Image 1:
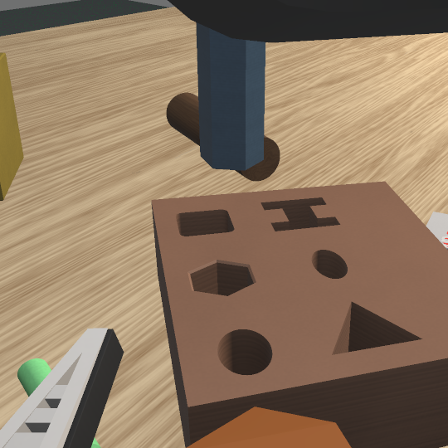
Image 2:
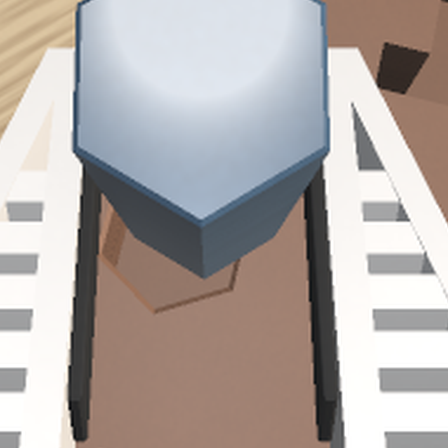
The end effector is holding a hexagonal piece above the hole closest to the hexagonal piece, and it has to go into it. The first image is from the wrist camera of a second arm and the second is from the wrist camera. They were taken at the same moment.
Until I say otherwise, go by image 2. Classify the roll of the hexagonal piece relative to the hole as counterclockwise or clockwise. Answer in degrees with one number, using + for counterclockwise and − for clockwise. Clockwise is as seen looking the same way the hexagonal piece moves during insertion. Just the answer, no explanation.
14.1

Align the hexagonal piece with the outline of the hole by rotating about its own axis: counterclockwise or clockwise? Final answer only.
Clockwise

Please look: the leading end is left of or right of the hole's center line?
Right

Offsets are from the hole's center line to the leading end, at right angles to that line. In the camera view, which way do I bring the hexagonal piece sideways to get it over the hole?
To the left

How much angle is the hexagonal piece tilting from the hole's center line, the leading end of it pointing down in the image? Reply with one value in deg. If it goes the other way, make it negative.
-2.7

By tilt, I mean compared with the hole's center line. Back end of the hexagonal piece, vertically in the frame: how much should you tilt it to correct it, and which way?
2.7°, up

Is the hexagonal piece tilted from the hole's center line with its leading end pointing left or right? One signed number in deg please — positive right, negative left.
0.1

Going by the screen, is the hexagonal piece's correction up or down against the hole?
The correction is up on the screen.

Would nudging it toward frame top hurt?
No
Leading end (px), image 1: (232, 159)
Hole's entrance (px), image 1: (221, 277)
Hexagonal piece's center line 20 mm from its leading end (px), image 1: (231, 84)
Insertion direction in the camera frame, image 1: [-0.08, 0.89, 0.45]
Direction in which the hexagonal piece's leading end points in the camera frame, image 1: [-0.11, 0.87, 0.48]
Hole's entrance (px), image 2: (174, 231)
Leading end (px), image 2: (204, 196)
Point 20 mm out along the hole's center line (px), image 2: (170, 210)
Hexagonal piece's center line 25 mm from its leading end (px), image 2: (203, 169)
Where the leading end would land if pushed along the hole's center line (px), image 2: (204, 236)
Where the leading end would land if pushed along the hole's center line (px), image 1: (235, 274)

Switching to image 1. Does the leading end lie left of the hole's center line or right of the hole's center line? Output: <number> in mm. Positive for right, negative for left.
4

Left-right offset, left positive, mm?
-4 mm
